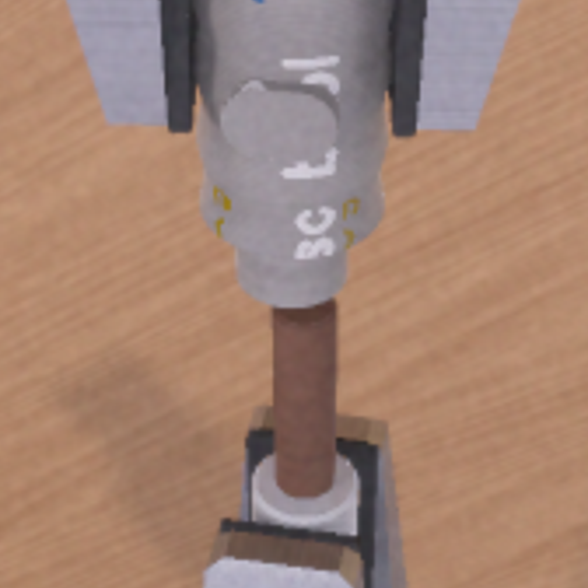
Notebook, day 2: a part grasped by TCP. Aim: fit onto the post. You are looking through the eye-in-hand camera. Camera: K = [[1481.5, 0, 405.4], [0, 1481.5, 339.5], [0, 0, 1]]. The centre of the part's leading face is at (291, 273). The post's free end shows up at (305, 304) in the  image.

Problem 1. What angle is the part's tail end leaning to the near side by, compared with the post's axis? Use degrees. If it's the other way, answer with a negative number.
0

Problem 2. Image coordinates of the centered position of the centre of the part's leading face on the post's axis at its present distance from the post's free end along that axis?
(305, 252)

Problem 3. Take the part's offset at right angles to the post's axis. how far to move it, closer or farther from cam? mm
farther, 3.4 mm

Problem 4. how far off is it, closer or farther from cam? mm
closer, 3.4 mm

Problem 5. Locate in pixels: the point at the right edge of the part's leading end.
(347, 273)

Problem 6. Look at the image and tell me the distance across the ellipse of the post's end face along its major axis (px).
57 px

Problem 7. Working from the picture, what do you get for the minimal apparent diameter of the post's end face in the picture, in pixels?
37 px

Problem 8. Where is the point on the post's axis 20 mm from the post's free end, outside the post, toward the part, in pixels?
(304, 149)

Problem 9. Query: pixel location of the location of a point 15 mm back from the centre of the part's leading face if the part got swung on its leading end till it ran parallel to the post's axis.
(290, 151)

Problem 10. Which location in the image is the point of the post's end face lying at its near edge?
(305, 323)

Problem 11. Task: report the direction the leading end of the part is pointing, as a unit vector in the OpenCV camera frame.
[-0.06, 0.74, 0.67]

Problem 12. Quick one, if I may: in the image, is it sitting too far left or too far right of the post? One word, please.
left

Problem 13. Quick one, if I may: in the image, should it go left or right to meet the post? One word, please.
right

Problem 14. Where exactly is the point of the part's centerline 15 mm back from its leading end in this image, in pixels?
(292, 152)

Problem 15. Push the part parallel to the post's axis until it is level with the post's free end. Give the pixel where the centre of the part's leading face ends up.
(292, 325)
